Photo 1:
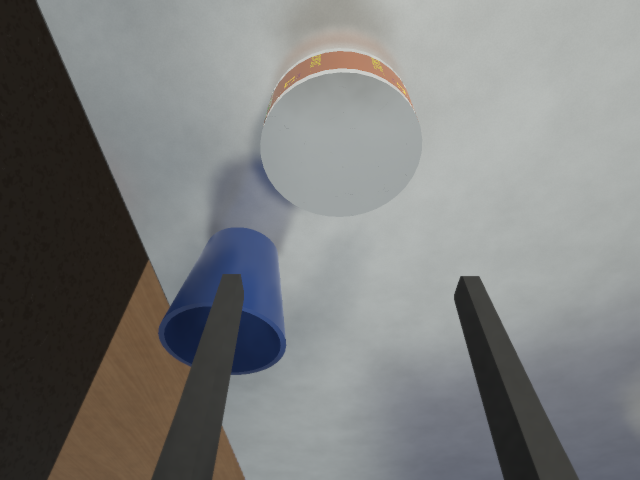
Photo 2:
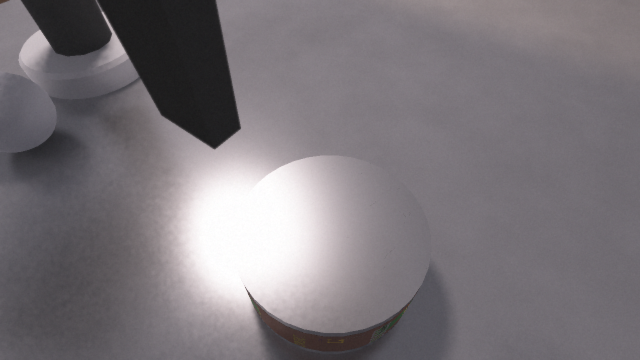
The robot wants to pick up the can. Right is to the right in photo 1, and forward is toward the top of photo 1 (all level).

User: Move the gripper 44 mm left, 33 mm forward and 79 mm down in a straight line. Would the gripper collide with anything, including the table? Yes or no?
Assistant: No
